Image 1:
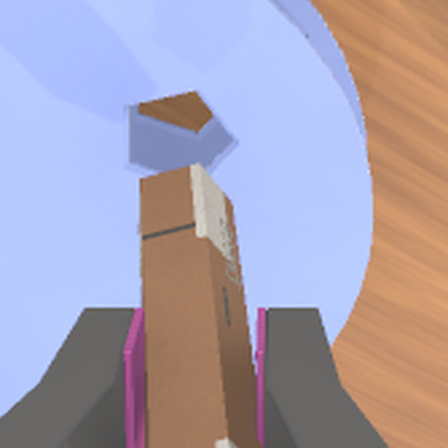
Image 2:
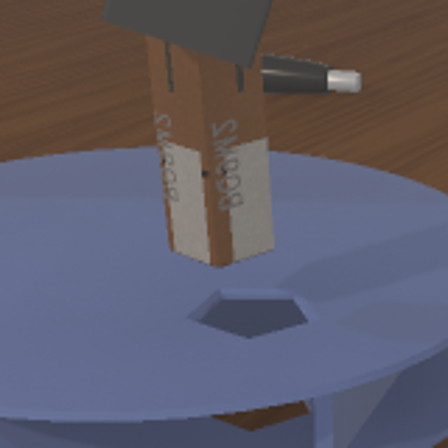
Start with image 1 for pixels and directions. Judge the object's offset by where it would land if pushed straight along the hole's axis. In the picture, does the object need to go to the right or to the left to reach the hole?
It needs to go to the left.
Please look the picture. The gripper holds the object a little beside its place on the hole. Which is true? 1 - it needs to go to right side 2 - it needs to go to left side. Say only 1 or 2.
2
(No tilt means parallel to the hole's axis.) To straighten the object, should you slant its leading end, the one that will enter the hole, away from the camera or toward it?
away
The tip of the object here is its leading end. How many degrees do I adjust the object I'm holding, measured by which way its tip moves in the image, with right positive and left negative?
7°
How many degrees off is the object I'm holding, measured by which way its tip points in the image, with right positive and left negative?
-7°
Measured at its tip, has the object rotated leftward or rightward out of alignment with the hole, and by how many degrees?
Leftward, 7°
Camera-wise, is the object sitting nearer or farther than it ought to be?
farther
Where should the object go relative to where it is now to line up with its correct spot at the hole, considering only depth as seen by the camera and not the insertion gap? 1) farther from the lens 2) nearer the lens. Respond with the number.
2
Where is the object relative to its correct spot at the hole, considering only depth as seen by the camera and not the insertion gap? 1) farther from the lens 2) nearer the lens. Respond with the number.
1
